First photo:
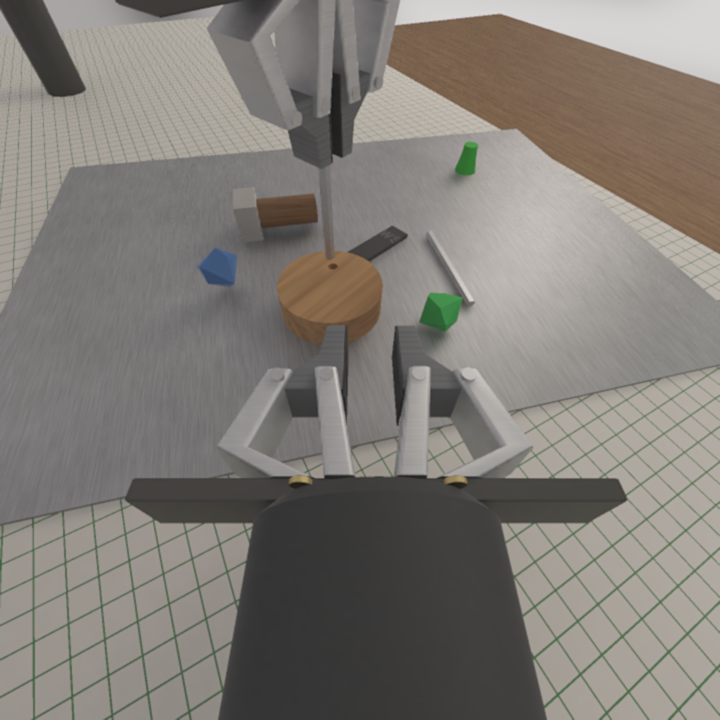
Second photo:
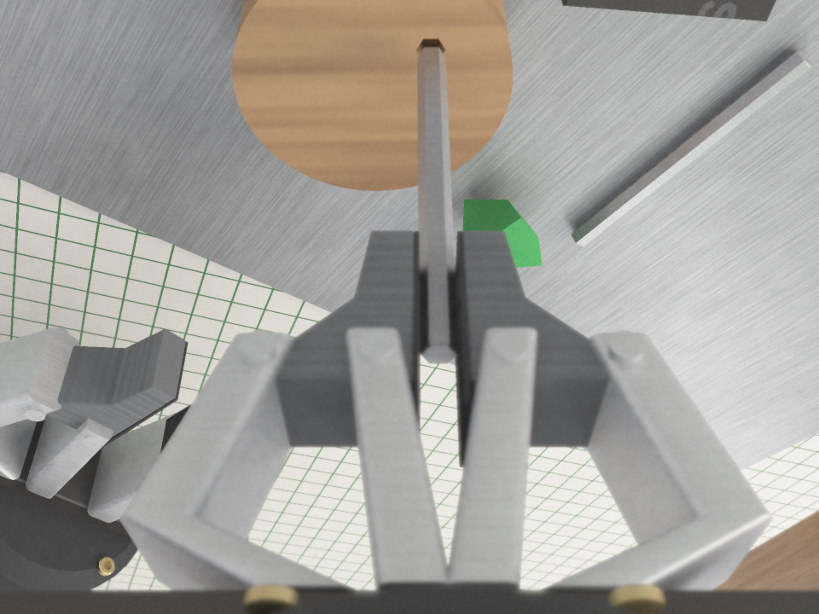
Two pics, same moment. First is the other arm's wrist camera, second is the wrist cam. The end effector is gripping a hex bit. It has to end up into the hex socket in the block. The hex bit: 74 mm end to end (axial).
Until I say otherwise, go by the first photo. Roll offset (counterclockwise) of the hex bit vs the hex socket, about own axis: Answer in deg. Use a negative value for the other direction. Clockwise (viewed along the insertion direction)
-1

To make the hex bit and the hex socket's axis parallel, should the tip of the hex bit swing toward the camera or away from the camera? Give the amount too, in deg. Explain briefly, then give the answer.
Tip at (330, 257)
30 mm back along its center line: (326, 209)
If it were straight, that would be at (327, 209)
The difference has a component of 0.5 px toward the camera
At about 1.09 px/mm, that's 0.5 / 1.09 = 0.5 mm
Its back end leans asin(0.5 / 30) = 1° that way, so its tip points away from the camera
Final answer: toward, 1°

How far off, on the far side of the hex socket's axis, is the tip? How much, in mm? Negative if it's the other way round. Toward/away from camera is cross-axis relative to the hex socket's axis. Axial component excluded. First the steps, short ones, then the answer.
The first photo: tip at (330, 257), hex socket at (333, 266)
The second photo: tip at (431, 57), hex socket at (430, 50)
Let g be the gap along the axis, d the offset away from the first photo's camera, and s the offset to the right in the first photo
s ≈ -1.5 mm
In the first photo it looks 5.0 mm out along the axis: 0.78 g + 0.63 d = 5.0
In the second photo it looks 1.3 mm out along the axis: 0.55 g - 0.55 d + 0.63 s = 1.3
Solving: g = 5.4 mm, d = 1.3 mm
Final answer: 1.3

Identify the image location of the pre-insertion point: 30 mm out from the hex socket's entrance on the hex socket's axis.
(330, 220)

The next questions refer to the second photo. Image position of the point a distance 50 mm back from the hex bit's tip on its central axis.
(436, 237)

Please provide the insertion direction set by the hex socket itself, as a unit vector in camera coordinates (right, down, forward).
[-0.02, -0.77, 0.63]

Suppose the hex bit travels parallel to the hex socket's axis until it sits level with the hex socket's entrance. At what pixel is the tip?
(430, 41)

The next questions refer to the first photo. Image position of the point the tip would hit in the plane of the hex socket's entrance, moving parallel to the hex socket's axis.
(330, 265)
